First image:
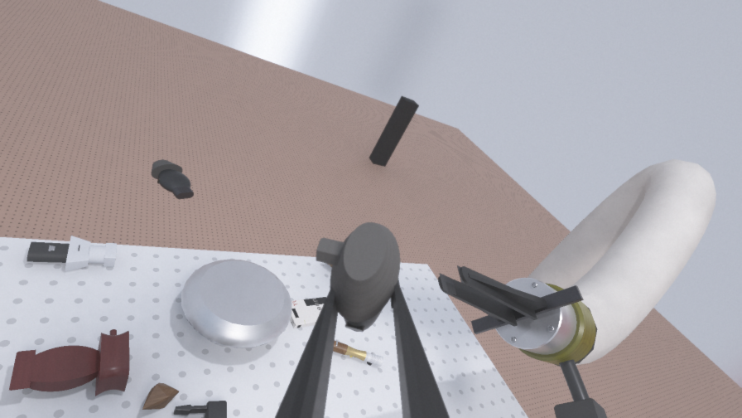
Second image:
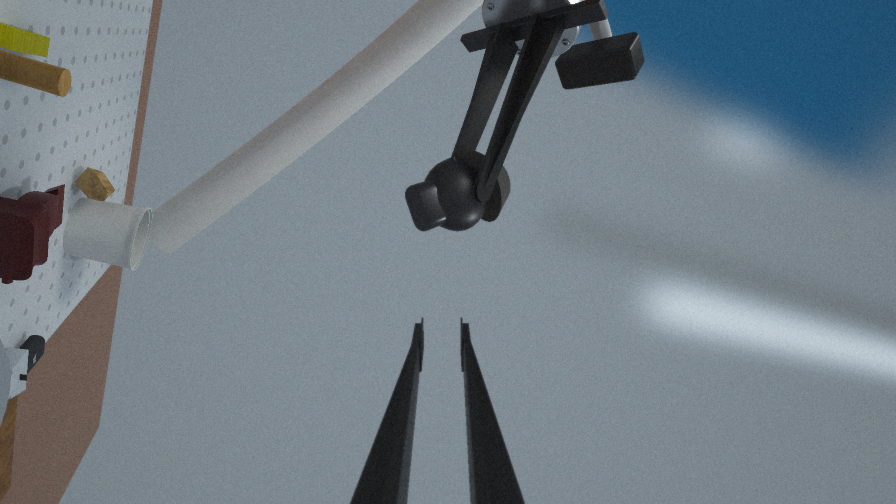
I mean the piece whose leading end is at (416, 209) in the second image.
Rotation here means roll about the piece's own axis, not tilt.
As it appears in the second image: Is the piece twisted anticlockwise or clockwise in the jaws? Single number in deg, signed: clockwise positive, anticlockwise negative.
-14
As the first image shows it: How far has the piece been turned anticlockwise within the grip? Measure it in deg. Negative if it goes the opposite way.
-14
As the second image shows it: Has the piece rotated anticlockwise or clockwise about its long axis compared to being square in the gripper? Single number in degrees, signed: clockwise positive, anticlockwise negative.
-14
